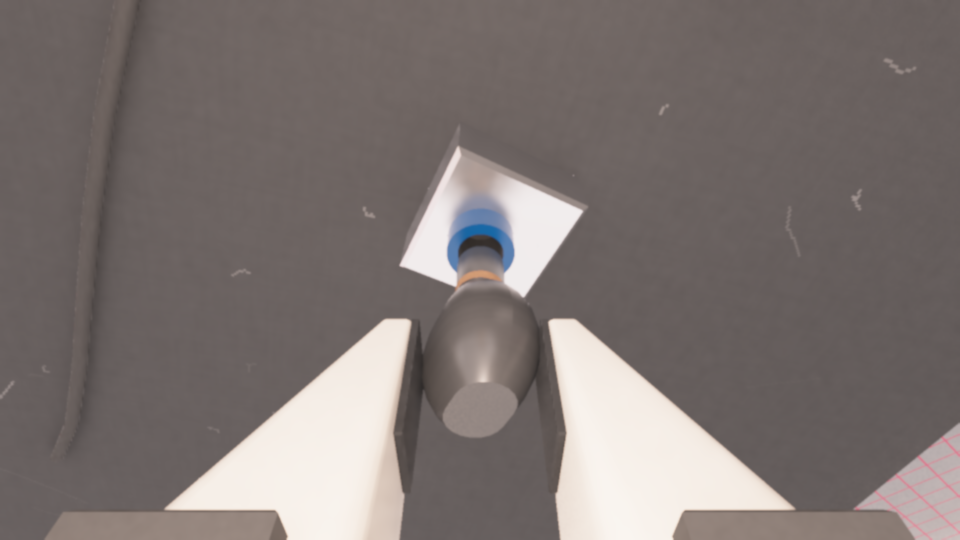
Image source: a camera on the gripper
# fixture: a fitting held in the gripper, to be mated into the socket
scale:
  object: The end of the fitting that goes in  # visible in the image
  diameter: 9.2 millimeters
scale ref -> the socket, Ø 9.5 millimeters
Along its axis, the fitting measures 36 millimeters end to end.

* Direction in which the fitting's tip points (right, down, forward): [0.00, -0.58, 0.82]
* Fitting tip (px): (480, 264)
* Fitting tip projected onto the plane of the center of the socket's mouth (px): (480, 254)
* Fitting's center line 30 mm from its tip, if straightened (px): (480, 377)
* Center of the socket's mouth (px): (480, 253)
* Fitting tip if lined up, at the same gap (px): (480, 264)

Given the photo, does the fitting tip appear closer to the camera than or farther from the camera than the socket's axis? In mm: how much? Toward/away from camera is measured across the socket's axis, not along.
0 mm
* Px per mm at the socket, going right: 4.9

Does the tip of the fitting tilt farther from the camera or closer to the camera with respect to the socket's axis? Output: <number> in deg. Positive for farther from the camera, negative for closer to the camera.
0
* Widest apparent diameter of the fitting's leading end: 44 px
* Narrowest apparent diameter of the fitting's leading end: 36 px
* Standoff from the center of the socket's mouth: 4 mm
